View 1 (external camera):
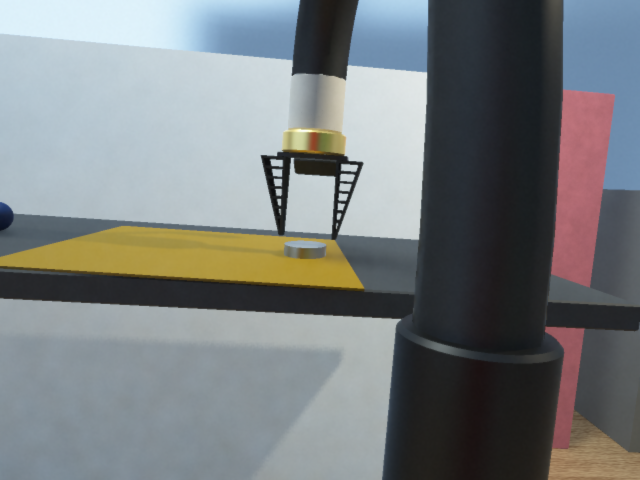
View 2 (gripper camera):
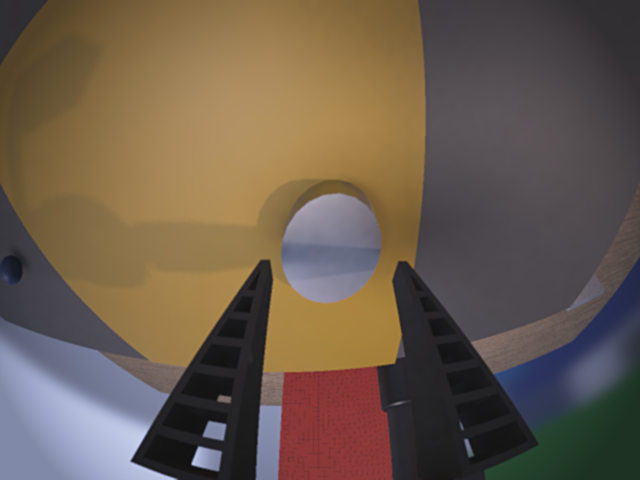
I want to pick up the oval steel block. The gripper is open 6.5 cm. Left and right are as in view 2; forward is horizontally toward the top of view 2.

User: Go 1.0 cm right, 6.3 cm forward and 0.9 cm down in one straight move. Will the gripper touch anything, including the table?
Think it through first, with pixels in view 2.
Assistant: Path of the gripper's tip: (334, 271) to (364, 146)
Height above the table: 2.3 cm to 1.5 cm
Nothing is in the way.
Answer: No
